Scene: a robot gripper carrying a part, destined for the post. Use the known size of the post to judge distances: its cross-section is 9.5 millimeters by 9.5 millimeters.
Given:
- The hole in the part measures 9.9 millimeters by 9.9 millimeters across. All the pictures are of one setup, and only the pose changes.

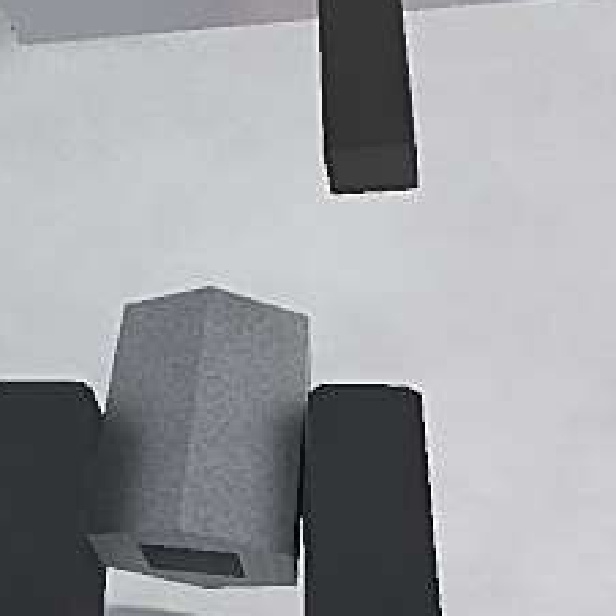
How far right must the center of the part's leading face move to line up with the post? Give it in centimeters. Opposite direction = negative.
+1.7
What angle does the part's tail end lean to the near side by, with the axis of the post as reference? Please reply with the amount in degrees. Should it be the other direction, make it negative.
+3
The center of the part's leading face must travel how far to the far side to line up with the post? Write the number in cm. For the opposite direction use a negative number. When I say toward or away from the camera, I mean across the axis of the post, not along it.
-1.7
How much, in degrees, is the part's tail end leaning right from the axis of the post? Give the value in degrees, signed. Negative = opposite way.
-5
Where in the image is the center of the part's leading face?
[221, 331]
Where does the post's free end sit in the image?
[371, 170]
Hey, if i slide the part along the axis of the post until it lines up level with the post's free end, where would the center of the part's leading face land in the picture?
[223, 242]
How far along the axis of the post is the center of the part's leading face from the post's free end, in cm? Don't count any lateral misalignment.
1.1 cm

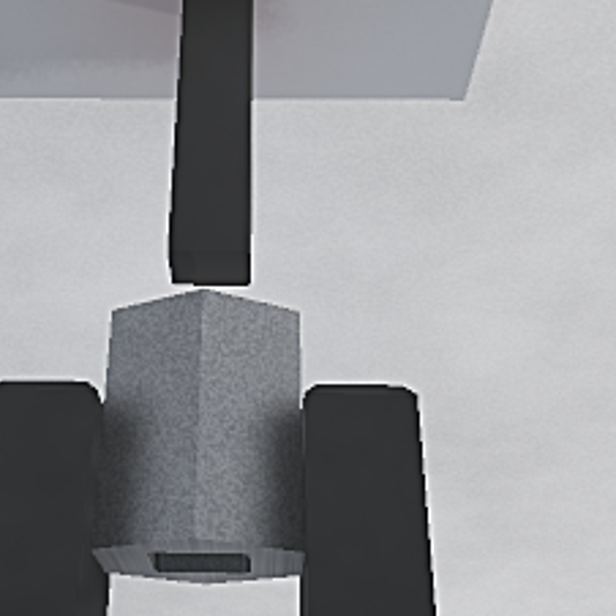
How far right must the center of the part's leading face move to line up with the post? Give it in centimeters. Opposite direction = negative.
0.0
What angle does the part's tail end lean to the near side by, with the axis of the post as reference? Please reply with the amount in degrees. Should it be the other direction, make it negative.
0
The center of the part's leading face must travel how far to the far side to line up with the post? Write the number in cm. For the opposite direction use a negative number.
0.0
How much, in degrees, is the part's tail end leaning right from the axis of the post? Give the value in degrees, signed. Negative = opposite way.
0
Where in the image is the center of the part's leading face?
[208, 329]
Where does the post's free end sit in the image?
[210, 268]
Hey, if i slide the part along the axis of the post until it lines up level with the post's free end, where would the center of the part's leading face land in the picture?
[210, 269]
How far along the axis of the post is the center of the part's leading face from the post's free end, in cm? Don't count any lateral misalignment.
0.7 cm

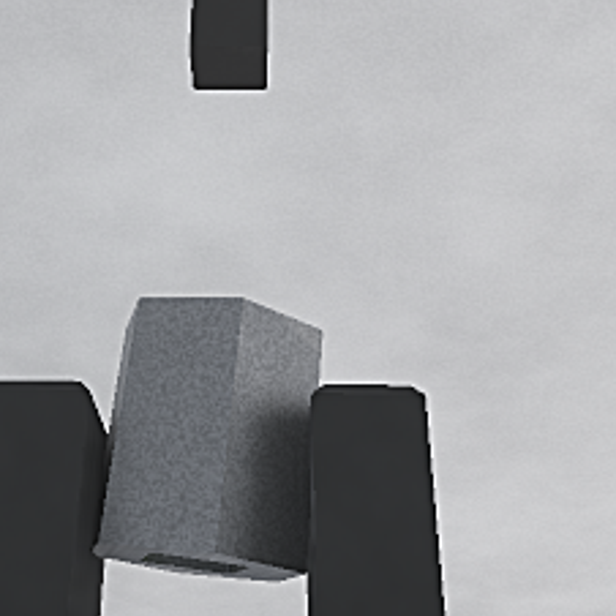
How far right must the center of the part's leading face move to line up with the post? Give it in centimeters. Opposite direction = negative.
0.0
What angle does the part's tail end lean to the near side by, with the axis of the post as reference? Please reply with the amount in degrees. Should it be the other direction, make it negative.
-4
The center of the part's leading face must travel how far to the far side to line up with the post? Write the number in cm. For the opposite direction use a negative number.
-0.7
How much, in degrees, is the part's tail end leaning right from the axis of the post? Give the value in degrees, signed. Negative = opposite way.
-5
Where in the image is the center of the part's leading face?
[221, 327]
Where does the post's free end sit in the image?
[229, 68]
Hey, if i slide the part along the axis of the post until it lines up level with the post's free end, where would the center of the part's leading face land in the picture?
[227, 100]
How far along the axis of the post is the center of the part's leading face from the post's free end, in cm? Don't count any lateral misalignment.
3.1 cm

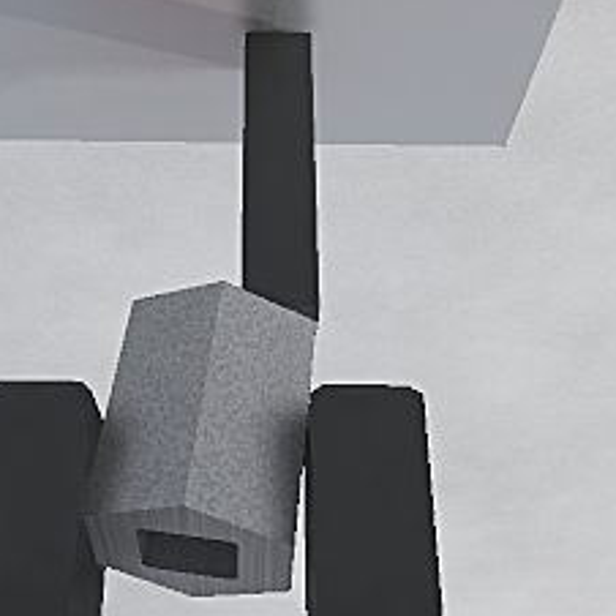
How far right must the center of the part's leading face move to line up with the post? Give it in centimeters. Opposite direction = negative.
+0.6
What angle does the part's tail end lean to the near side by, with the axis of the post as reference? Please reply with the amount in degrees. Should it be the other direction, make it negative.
+10
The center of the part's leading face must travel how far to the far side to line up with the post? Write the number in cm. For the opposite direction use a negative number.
+0.7
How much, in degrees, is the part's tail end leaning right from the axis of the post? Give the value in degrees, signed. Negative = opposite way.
-7
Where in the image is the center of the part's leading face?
[224, 336]
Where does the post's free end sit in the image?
[279, 321]
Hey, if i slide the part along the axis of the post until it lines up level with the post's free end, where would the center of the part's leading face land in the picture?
[225, 296]
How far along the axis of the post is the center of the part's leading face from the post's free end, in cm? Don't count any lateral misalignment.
0.5 cm

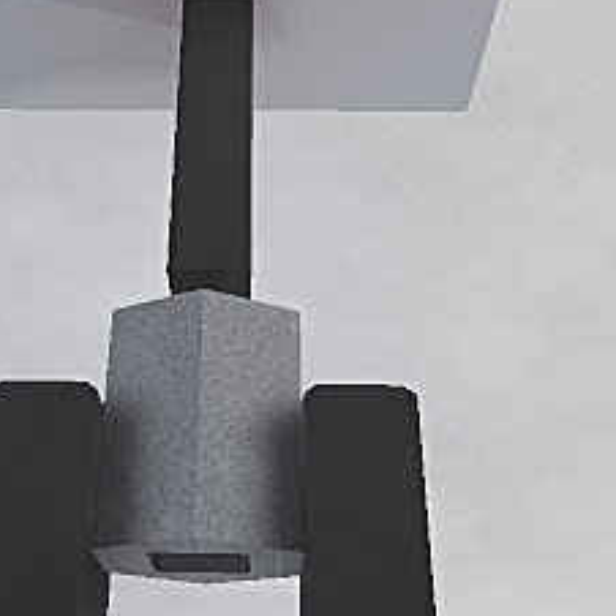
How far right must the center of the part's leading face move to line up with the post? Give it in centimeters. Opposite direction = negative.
0.0
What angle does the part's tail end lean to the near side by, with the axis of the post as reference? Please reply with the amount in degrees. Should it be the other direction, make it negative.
0
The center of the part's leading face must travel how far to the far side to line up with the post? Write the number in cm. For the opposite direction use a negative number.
0.0
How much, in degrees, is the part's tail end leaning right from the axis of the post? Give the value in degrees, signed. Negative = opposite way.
0
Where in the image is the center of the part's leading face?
[208, 329]
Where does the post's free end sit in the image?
[209, 286]
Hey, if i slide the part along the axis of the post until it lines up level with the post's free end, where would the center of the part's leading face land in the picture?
[209, 286]
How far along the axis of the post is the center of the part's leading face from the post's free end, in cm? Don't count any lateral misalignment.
0.5 cm

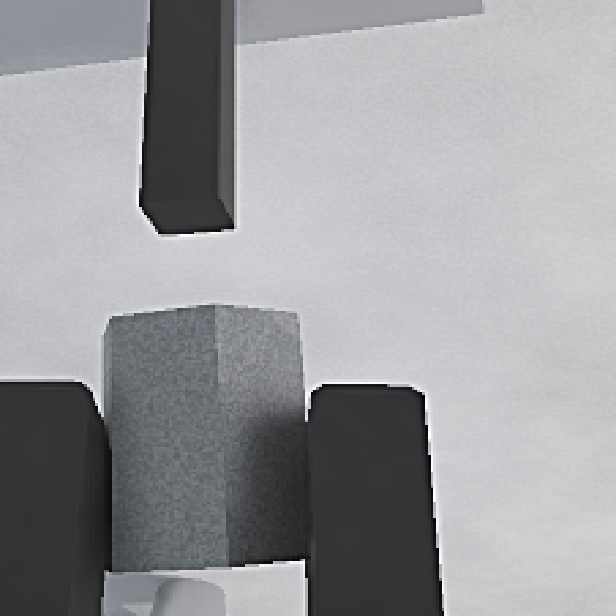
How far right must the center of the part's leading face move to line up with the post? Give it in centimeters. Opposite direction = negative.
-0.1
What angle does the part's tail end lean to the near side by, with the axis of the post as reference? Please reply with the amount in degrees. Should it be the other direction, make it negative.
-9
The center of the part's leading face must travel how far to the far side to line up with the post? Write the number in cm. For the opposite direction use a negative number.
-0.2
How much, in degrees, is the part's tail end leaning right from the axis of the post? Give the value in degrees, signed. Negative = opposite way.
+4
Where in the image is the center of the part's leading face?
[197, 324]
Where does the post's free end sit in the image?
[188, 216]
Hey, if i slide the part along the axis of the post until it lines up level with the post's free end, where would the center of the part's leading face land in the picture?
[199, 223]
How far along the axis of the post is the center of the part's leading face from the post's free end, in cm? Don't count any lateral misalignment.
1.2 cm
